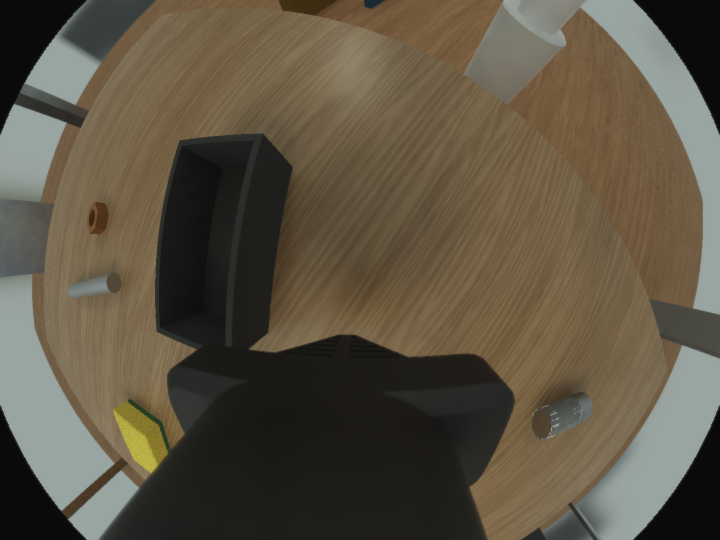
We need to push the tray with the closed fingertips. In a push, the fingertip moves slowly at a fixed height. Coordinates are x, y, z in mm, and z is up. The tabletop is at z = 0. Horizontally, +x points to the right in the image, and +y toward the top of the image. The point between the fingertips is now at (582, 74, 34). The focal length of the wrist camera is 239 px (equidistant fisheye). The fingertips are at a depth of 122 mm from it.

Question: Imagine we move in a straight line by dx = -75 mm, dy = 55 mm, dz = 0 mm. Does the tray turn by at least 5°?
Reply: No.
